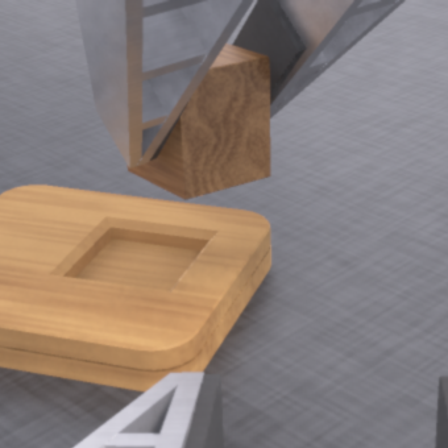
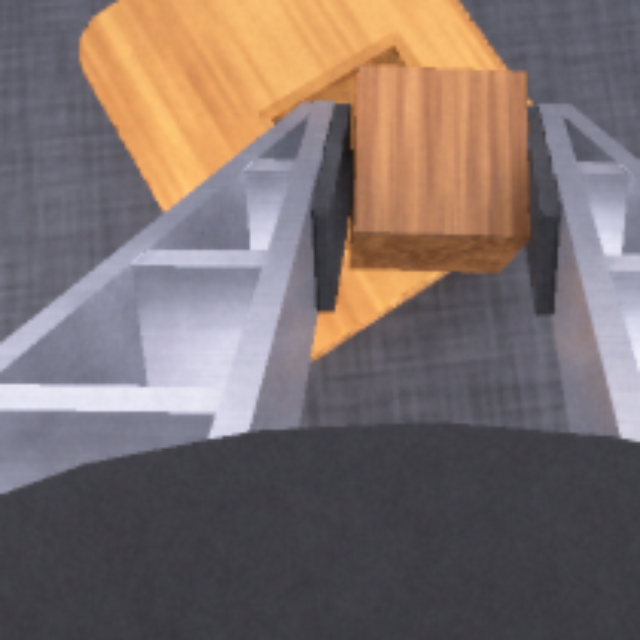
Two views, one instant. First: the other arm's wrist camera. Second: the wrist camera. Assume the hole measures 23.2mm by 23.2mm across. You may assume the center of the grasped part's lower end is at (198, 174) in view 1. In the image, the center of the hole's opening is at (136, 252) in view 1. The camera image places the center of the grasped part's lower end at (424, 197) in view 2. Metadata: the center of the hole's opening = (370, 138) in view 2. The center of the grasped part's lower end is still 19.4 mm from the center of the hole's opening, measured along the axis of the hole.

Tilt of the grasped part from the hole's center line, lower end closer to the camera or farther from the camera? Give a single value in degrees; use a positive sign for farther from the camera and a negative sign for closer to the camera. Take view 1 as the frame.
-4
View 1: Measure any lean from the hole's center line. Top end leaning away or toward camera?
away
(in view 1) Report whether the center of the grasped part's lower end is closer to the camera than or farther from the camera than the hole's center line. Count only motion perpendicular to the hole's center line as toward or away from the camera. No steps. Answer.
Closer
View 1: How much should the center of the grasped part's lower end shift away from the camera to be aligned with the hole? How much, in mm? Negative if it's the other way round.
7.0
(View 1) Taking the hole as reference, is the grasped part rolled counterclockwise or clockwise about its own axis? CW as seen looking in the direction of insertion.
Clockwise
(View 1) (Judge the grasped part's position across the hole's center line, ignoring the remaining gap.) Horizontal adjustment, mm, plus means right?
-13.7 mm
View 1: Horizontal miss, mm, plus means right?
13.7 mm
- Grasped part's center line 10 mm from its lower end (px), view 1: (196, 123)
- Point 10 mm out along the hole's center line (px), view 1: (131, 208)
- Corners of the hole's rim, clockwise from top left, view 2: (269, 116), (393, 41), (473, 159), (346, 240)
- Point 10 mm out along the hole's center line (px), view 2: (368, 121)
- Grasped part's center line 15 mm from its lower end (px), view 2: (435, 167)
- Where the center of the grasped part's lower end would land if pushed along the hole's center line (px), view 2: (421, 222)
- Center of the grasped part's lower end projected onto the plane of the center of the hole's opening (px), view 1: (205, 262)
